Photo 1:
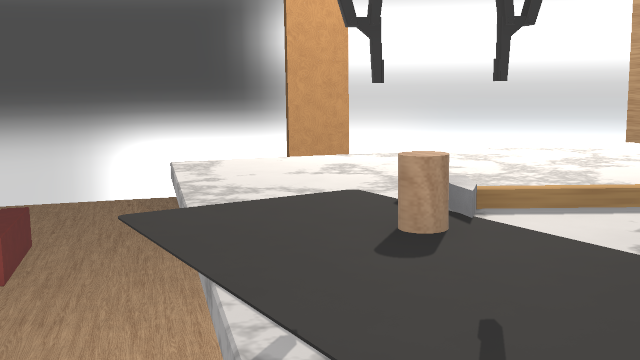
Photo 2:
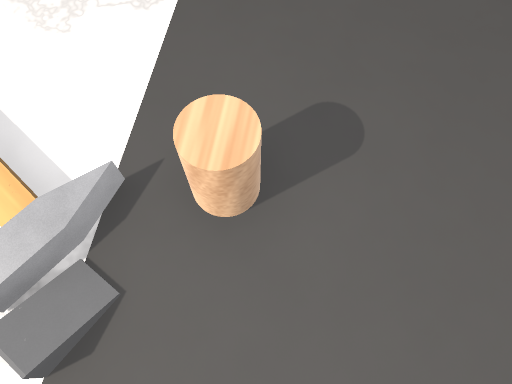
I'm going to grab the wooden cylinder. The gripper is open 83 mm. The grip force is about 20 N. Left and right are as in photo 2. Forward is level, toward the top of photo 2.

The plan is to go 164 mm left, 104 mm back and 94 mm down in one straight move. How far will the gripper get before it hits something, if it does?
All the way
